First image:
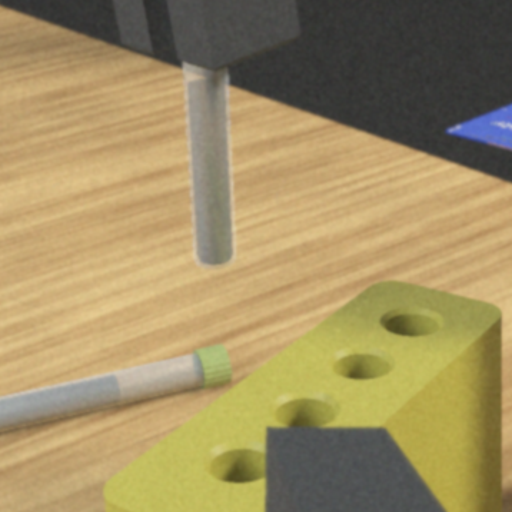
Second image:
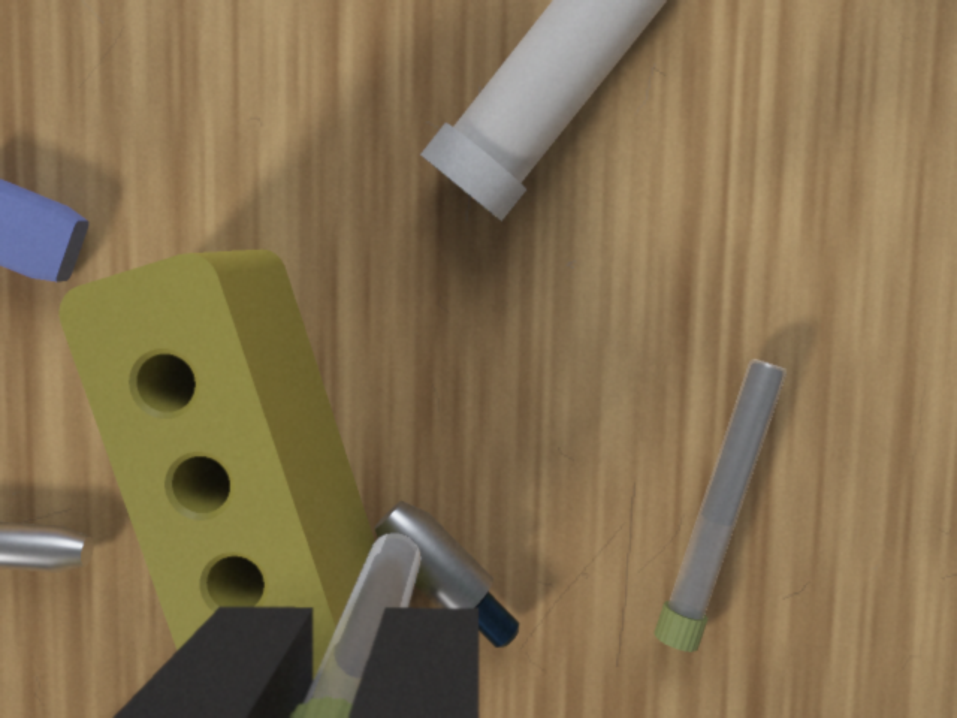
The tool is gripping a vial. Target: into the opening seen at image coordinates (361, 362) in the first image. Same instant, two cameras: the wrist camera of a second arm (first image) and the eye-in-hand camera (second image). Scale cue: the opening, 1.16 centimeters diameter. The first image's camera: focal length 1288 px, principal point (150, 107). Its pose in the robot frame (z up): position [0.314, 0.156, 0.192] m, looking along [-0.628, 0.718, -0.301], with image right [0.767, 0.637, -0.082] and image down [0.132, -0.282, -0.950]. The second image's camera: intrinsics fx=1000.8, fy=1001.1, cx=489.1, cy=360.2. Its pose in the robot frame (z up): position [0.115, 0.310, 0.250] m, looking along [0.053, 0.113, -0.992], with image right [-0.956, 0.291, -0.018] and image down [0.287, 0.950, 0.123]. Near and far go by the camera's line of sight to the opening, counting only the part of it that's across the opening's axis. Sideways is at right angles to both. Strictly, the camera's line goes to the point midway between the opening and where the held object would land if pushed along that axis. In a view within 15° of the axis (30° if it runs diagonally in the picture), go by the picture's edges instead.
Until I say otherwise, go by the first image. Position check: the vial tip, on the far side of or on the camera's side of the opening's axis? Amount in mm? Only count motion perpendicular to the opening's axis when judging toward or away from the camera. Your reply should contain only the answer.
Far side, 20.1 mm
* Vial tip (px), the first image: (215, 261)
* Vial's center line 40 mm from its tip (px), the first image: (206, 87)
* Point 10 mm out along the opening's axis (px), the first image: (359, 319)
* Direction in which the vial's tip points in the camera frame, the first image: [0.06, 0.95, 0.30]
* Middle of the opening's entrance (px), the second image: (234, 585)
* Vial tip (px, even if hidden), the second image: (395, 556)
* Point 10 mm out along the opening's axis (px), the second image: (219, 604)
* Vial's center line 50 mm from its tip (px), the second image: (351, 681)
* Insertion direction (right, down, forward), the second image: [0.02, -0.12, 0.99]
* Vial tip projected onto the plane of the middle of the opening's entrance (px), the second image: (404, 531)
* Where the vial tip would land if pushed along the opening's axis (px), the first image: (219, 323)
